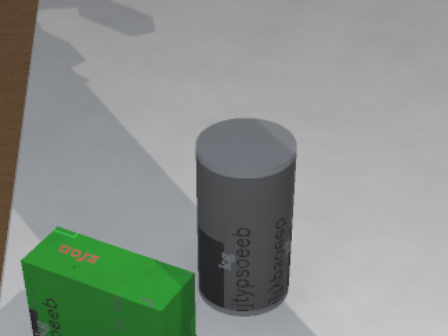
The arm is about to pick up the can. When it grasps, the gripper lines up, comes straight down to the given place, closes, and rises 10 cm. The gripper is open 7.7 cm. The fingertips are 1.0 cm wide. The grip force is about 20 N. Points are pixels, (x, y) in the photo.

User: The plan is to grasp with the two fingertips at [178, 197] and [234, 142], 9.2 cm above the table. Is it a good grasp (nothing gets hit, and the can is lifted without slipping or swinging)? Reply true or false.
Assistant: false
